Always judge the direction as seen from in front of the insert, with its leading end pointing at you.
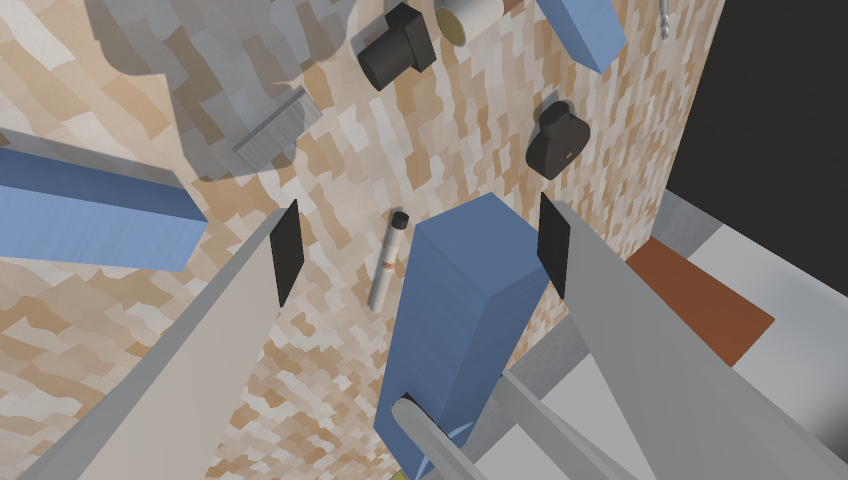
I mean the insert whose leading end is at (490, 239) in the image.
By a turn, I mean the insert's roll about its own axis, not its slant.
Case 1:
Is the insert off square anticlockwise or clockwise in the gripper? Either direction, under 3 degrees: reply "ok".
clockwise
